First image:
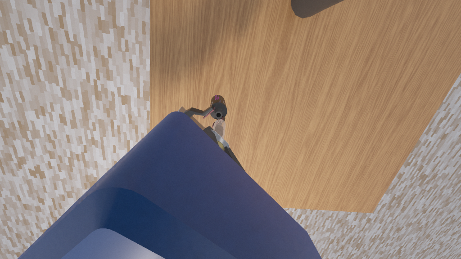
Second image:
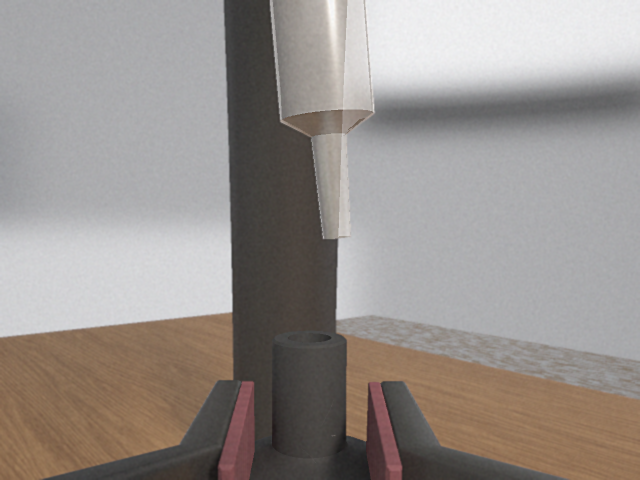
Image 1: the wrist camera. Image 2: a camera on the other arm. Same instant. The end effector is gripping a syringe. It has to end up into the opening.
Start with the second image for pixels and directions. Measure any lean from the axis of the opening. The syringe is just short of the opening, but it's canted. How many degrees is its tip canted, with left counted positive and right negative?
-4.9°
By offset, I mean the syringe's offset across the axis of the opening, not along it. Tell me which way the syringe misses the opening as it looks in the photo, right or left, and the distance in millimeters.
Right, 4.6 millimeters
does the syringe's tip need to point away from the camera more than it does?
no
